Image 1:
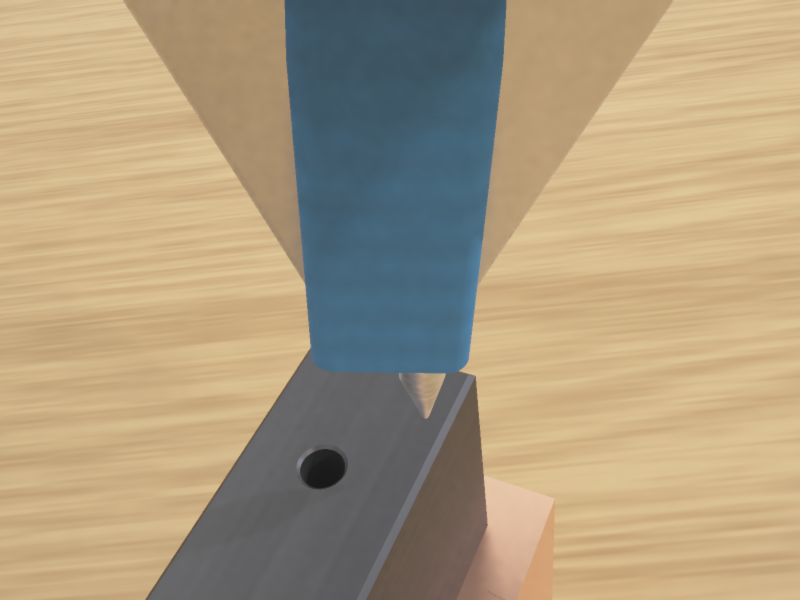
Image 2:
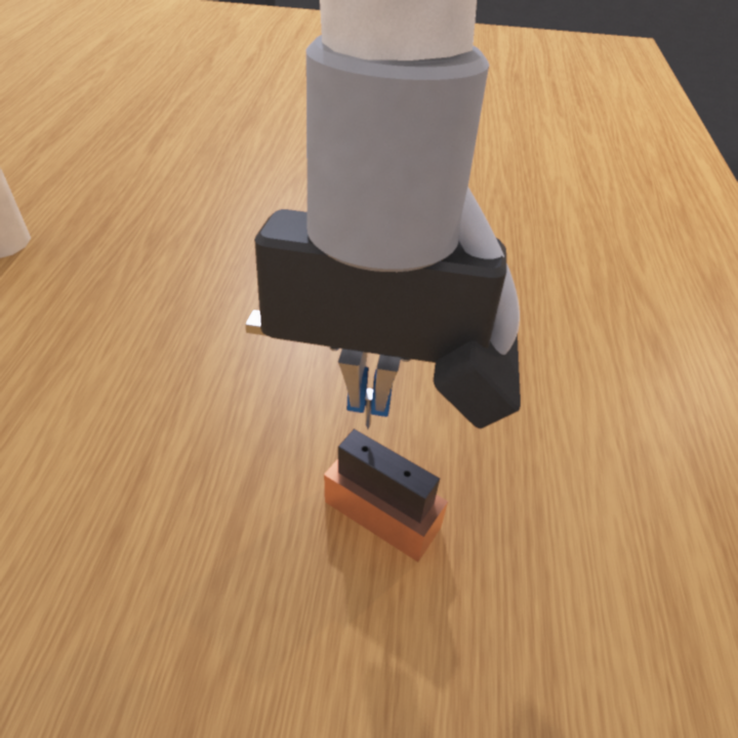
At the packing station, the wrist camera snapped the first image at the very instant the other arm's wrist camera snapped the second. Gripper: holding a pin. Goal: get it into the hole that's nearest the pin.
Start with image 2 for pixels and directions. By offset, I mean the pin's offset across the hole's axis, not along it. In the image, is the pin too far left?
No

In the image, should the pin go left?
Yes

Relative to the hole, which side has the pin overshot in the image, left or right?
Right

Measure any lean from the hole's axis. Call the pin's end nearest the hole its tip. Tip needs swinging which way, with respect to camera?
Away from the camera.

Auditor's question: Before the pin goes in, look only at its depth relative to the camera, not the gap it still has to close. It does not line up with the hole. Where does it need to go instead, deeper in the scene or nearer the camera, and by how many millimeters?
Nearer the camera, 9.1 mm
